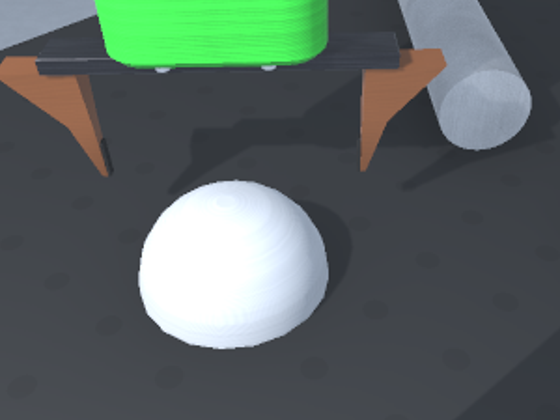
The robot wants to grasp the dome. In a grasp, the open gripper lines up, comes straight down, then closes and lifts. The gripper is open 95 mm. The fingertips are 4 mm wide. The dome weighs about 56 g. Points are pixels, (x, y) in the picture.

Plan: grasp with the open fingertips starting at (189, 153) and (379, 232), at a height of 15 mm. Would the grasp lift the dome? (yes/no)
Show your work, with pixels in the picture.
Way in: clear.
Between the pads: nothing. They close 1 mm to the side of it.
Answer: no
